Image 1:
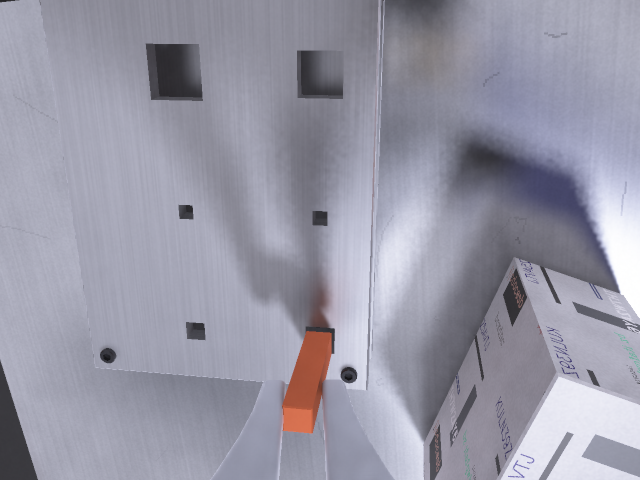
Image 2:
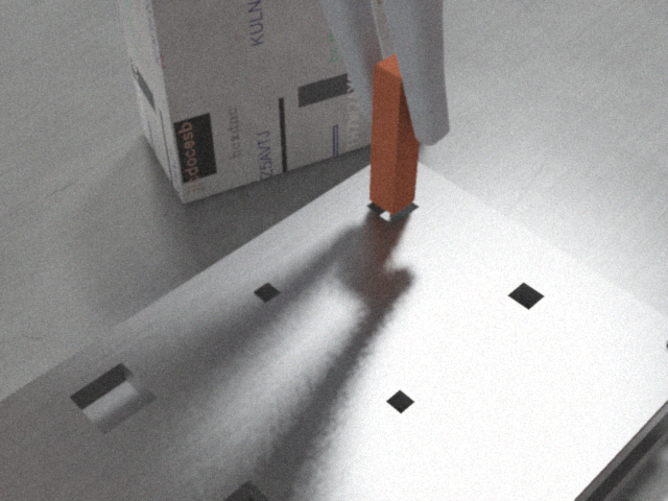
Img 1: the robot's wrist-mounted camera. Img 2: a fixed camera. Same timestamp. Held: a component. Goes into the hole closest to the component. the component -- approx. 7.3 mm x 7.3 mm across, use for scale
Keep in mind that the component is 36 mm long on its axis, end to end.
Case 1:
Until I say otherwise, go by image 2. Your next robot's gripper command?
It's lined up and straight, so guide it straight in.
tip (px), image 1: [319, 342]
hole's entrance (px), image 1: [320, 340]
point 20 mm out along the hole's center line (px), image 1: [309, 378]
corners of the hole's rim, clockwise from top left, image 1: [305, 326], [334, 328], [333, 353], [306, 351]
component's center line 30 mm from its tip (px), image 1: [301, 404]
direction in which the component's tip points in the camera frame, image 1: [0.15, -0.36, 0.92]
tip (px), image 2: [391, 201]
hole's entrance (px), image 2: [392, 206]
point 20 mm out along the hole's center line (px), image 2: [397, 136]
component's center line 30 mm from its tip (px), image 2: [398, 90]
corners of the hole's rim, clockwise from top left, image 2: [366, 206], [392, 189], [418, 206], [393, 224]
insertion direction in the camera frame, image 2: [0.00, 0.71, 0.71]
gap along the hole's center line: 1.9 mm
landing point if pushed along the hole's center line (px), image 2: [391, 207]
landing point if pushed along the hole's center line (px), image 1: [320, 339]
